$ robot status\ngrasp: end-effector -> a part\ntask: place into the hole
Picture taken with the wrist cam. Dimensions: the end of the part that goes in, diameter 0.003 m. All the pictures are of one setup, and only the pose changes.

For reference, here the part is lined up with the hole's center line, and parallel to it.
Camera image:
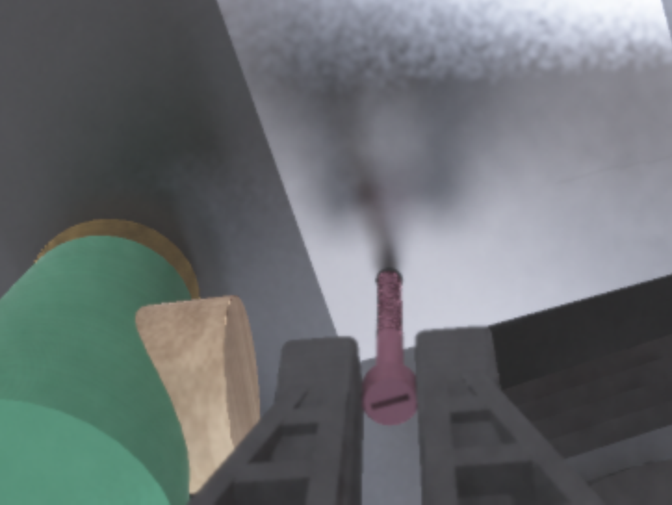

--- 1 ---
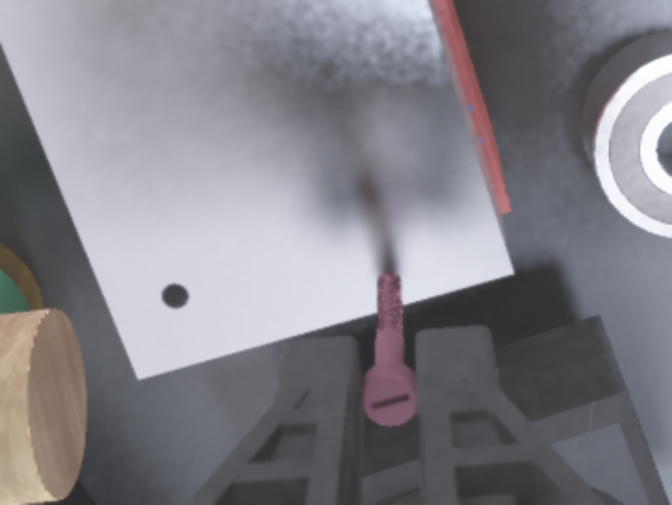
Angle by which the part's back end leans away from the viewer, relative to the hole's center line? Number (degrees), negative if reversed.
0

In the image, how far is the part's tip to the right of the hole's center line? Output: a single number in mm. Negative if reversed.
24
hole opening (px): (175, 296)
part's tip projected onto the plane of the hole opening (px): (389, 281)

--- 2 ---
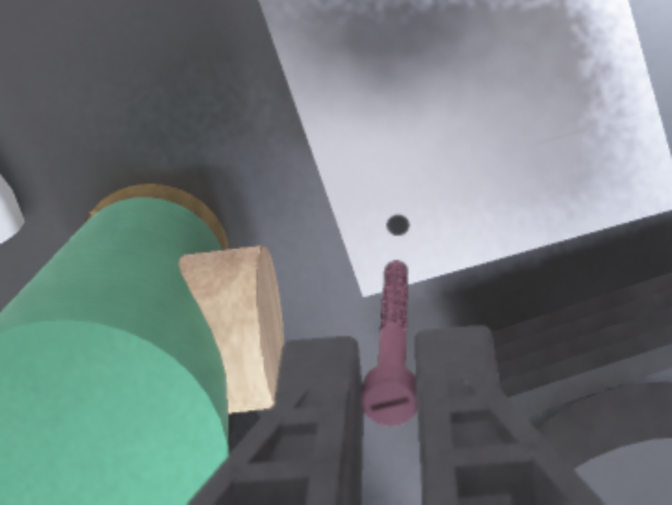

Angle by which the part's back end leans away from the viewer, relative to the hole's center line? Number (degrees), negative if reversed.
4

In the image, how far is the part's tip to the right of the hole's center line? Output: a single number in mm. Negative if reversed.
0
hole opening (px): (398, 225)
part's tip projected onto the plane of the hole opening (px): (394, 177)

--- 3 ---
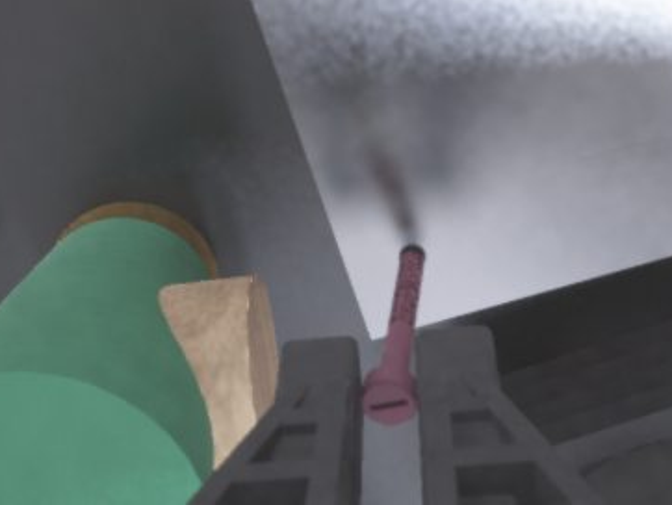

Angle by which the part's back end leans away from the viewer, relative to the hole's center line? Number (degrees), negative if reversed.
7

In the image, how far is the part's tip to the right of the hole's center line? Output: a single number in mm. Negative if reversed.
0
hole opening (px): (412, 256)
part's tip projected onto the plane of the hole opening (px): (411, 249)

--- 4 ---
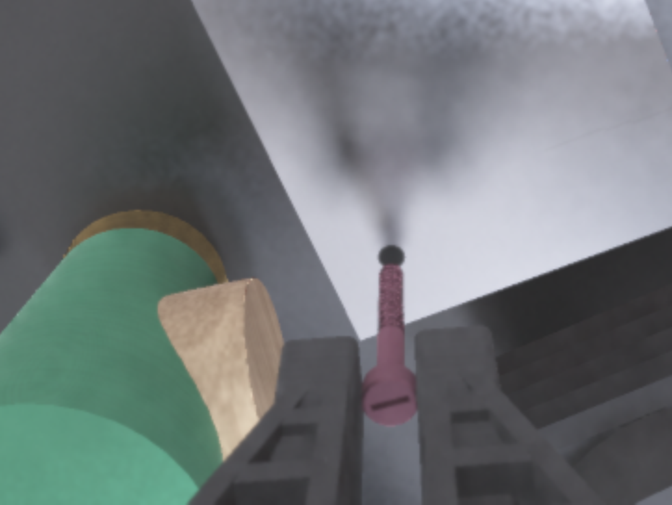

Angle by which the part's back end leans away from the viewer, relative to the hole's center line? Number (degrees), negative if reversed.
0

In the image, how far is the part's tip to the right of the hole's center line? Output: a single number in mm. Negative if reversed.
0
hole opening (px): (391, 257)
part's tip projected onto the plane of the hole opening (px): (391, 257)

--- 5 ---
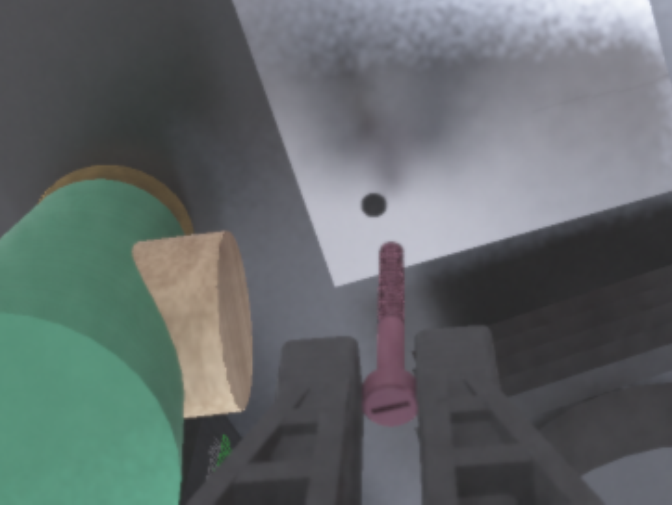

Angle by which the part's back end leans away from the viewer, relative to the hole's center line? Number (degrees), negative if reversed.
12

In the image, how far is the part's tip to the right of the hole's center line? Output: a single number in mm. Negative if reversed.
2
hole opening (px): (373, 205)
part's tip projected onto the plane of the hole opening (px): (391, 215)

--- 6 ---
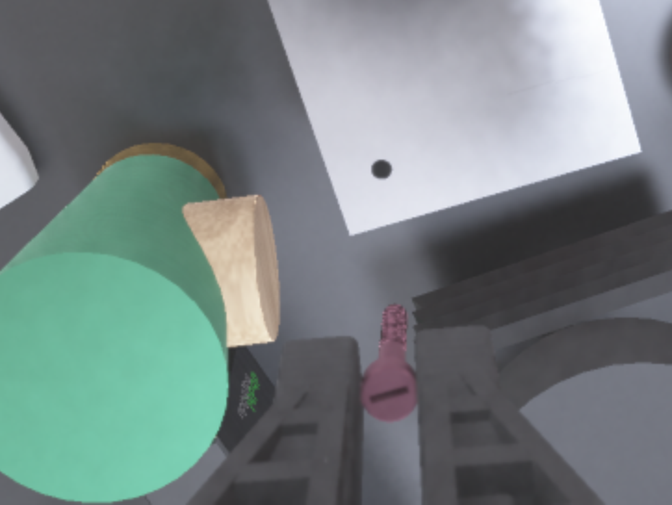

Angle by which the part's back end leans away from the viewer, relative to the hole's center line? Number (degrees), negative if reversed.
-12

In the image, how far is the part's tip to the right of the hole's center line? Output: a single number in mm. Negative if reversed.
2
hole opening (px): (381, 169)
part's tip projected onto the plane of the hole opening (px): (392, 162)

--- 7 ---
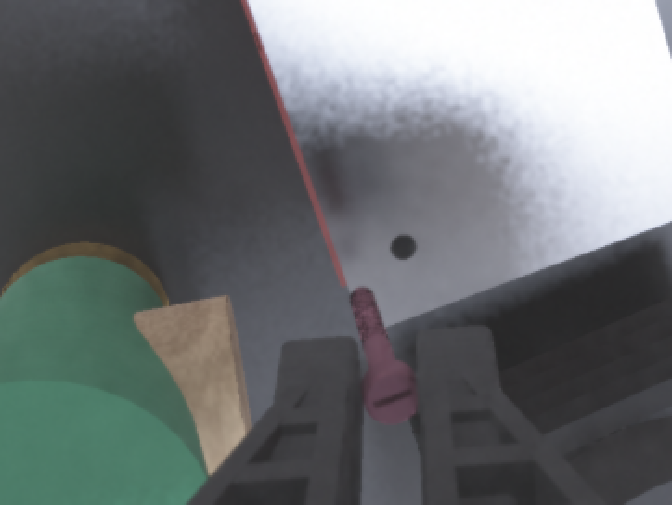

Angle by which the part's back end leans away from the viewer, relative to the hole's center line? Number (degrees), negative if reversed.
0

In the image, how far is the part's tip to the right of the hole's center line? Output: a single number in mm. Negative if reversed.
-7
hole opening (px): (403, 247)
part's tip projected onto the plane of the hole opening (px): (354, 274)
